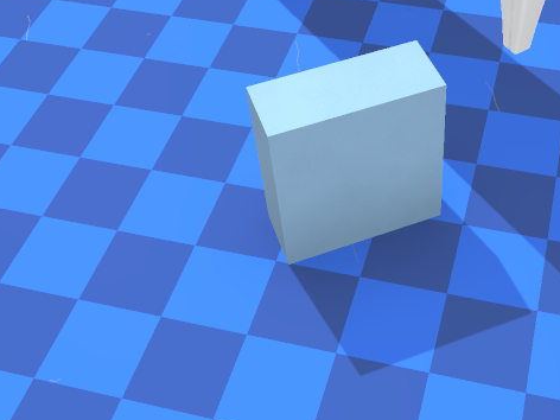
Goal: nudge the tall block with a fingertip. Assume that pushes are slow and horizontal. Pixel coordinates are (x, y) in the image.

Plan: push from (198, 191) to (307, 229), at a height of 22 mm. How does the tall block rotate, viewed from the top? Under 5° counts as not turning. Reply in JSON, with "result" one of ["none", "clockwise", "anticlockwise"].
{"result": "anticlockwise"}
